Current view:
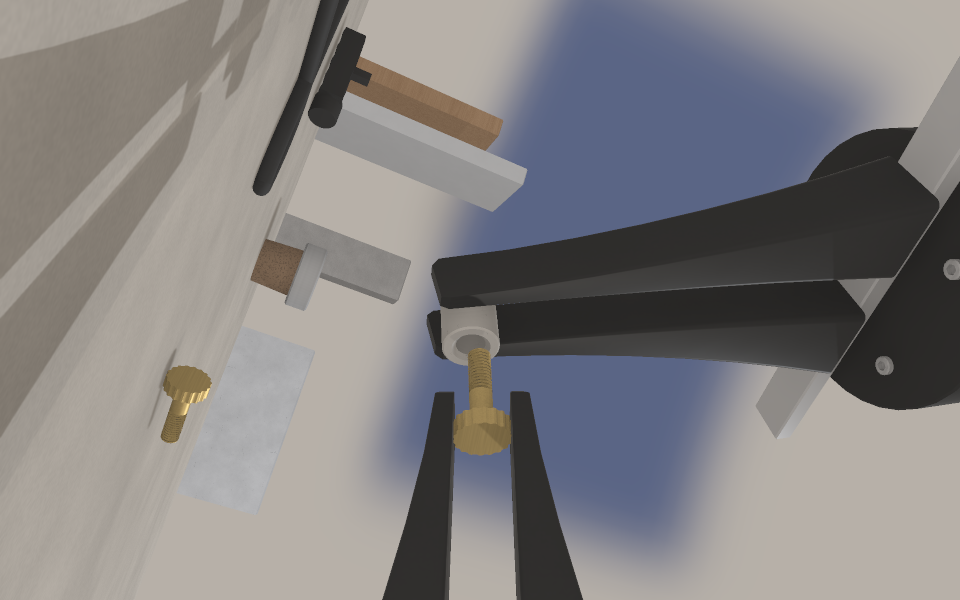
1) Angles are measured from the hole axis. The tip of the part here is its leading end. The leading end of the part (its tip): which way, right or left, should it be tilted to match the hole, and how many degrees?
Left, 1.7°
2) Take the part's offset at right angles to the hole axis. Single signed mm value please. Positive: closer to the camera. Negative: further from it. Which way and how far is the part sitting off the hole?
-1
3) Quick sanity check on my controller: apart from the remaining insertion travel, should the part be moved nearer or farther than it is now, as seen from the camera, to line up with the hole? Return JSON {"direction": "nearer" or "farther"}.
{"direction": "nearer"}
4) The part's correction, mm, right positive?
-2 mm
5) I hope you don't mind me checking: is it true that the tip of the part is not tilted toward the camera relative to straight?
No
